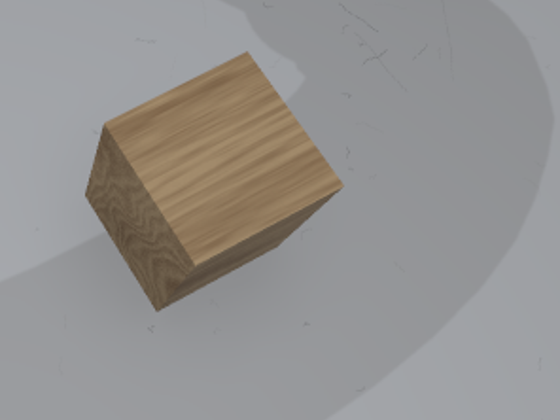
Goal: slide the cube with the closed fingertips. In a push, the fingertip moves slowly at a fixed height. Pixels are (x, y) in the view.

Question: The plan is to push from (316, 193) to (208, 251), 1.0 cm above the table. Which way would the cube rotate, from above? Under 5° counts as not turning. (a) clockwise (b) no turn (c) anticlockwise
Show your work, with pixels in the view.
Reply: In the view, it goes mostly left.
The center of mass is at (198, 191). Projected to the push's height, it's at (185, 211).
The push's line passes below the center of mass.
Pushing left, below the center of mass, turns it clockwise.
Answer: a
